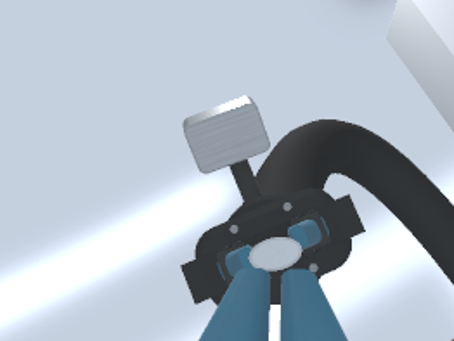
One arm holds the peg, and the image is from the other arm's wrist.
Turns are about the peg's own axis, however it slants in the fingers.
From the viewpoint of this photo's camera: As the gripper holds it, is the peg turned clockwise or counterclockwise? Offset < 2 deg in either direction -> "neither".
Clockwise

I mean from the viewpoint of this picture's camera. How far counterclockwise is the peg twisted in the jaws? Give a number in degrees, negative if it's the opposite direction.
-11
